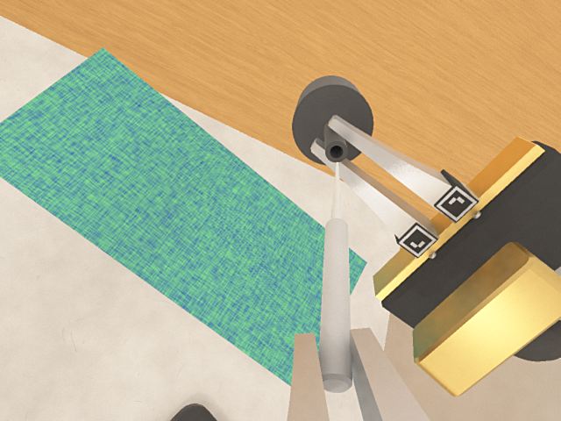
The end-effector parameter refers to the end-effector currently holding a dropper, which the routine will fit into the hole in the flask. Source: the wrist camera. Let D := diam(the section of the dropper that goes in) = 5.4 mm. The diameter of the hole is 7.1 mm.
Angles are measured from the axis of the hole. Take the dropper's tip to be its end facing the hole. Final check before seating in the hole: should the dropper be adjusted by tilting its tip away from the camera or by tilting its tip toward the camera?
It should be adjusted by tilting its tip 11° away from the camera.
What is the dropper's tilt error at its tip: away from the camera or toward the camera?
The tip is off by 11° toward the camera.
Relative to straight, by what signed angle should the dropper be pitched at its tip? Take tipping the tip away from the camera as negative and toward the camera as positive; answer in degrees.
-11°
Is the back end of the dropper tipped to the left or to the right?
left
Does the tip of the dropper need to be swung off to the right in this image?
No.
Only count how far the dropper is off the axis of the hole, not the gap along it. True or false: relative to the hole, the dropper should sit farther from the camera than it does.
False
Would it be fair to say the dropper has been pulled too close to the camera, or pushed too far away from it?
pushed
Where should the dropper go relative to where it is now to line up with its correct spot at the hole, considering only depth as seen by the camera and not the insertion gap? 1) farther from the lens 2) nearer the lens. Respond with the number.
2
